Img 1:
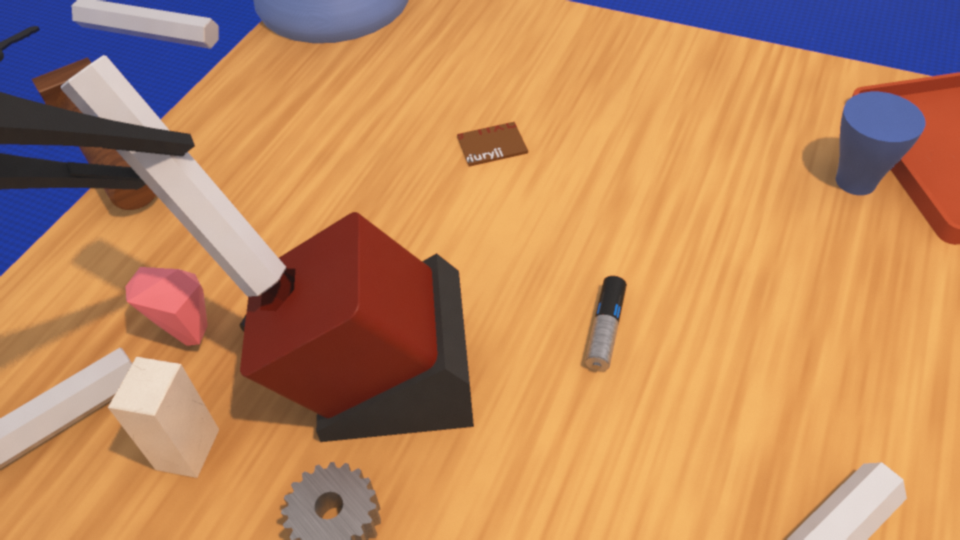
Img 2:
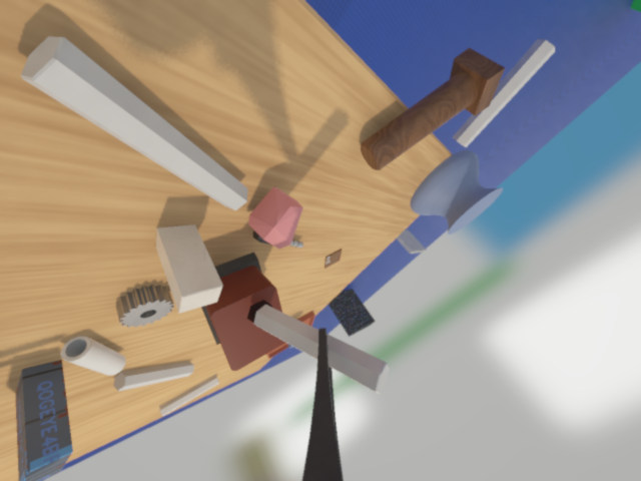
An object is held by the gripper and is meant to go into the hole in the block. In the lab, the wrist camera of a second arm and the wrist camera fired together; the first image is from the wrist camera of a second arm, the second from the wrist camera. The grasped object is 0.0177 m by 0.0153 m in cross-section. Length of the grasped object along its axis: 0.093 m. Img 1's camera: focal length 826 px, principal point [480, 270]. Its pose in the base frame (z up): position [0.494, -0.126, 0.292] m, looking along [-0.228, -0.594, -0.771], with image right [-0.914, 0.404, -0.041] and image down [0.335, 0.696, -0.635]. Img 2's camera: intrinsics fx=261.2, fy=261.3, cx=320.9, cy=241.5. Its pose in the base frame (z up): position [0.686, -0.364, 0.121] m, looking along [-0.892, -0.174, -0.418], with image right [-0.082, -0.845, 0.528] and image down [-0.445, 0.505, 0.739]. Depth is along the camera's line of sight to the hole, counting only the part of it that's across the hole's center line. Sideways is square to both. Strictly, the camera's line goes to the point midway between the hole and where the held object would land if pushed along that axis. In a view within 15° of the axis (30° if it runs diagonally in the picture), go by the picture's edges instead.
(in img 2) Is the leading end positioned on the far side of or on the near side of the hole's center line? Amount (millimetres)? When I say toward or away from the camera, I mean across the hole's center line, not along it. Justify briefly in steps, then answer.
Img 2: leading end at [262, 315], hole at [260, 312]
Img 1: leading end at [267, 282], hole at [277, 289]
Let g be the gap along the axis, d the offset away from img 2's camera, and s the offset to the right in img 2
s ≈ -0.2 mm
In img 2 it looks 3.3 mm out along the axis: 0.62 g + 0.79 d = 3.3
In img 1 it looks 4.4 mm out along the axis: 0.86 g - 0.25 d + 0.44 s = 4.4
Solving: g = 5.2 mm, d = 0.1 mm
So: far side, 0.1 mm
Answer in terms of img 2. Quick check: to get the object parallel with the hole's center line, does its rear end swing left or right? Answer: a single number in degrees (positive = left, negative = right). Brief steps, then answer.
Leading end at [262, 315]
50 mm back along its center line: [318, 344]
If it were straight, that would be at [294, 360]
The difference has a component of 29.0 px right
At about 1.76 px/mm, that's 29.0 / 1.76 = 16.5 mm
Its rear end leans asin(16.5 / 50) = 19° that way, so its leading end points left
So: 19
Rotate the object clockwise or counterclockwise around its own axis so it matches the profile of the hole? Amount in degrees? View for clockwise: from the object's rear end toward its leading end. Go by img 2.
counterclockwise, 1°
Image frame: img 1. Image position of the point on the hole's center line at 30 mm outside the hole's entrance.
[213, 249]
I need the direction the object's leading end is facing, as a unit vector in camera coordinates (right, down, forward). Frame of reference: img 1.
[0.54, 0.74, 0.41]
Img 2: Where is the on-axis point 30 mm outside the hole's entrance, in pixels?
[276, 335]
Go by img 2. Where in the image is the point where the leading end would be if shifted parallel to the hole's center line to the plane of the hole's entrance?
[260, 312]
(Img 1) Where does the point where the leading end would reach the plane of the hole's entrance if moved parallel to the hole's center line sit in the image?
[278, 289]
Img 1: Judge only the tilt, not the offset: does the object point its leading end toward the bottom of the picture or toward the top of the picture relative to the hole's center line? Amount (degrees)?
down, 17°
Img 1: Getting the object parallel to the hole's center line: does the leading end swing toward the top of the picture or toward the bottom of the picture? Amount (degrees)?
up, 17°
